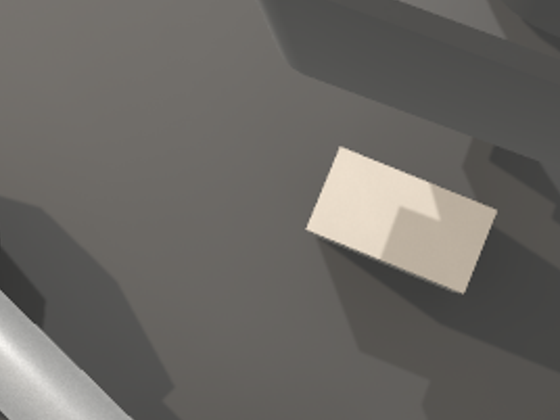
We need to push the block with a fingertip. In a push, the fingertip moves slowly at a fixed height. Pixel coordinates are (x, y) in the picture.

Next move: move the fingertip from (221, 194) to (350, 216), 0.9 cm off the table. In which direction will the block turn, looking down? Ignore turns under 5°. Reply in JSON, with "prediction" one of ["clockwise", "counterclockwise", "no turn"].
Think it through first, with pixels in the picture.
In the picture, it goes mostly right.
The center of mass is at (400, 223).
The push's line passes through the center of mass.
Pushing right, through the center of mass, slides it with almost no turn.
Answer: {"prediction": "no turn"}
